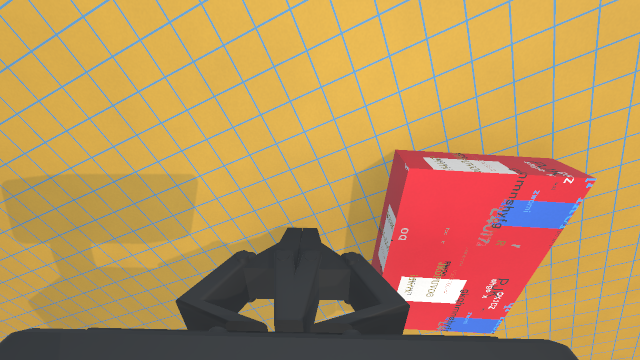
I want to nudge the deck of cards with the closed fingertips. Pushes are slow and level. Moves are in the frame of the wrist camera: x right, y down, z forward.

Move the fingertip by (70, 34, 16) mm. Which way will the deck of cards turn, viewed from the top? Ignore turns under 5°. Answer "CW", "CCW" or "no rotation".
CCW

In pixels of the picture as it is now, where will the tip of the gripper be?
(437, 298)

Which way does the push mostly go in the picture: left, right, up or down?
right

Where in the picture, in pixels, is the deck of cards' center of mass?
(450, 252)

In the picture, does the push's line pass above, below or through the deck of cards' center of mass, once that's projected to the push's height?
Below it
